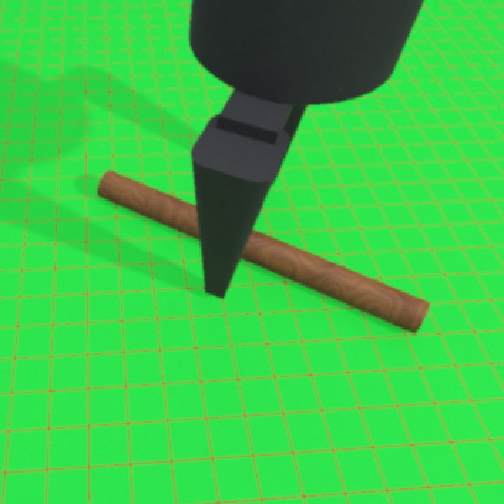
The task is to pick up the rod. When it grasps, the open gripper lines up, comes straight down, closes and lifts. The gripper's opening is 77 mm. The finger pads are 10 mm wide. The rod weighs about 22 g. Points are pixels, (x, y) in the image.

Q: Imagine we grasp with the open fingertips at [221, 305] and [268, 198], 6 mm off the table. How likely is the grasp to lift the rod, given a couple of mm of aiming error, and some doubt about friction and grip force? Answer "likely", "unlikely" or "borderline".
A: likely
